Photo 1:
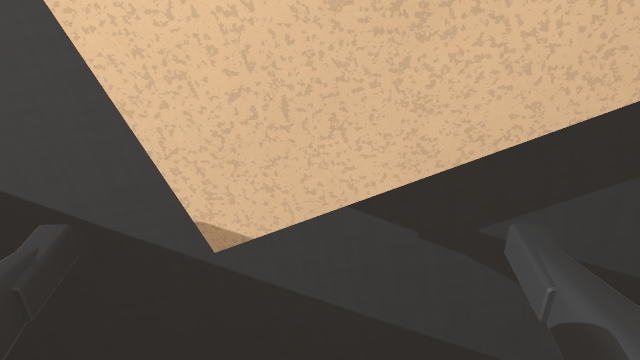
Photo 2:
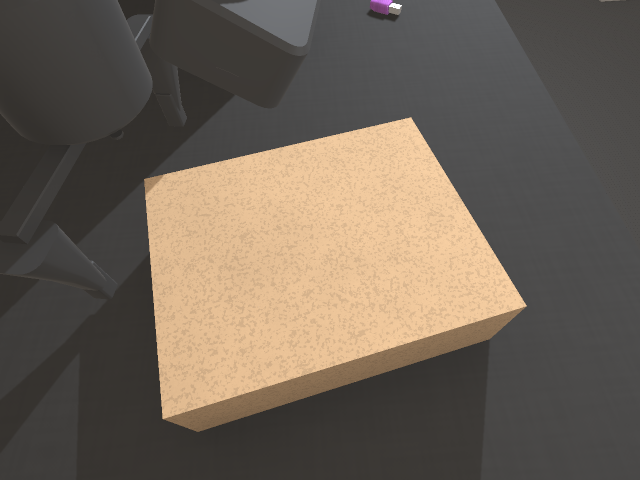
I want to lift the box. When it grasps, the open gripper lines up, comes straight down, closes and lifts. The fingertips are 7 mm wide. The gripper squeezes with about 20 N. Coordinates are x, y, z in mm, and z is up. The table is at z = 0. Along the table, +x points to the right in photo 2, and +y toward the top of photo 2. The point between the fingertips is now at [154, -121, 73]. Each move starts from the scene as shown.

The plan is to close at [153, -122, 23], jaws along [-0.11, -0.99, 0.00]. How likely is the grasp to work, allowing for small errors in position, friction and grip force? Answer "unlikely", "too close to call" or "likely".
unlikely

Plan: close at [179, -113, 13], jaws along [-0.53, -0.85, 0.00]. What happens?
It slips out as the fingers close.

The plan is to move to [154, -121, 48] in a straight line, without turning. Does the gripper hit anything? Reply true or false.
false

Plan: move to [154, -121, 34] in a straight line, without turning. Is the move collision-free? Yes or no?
Yes
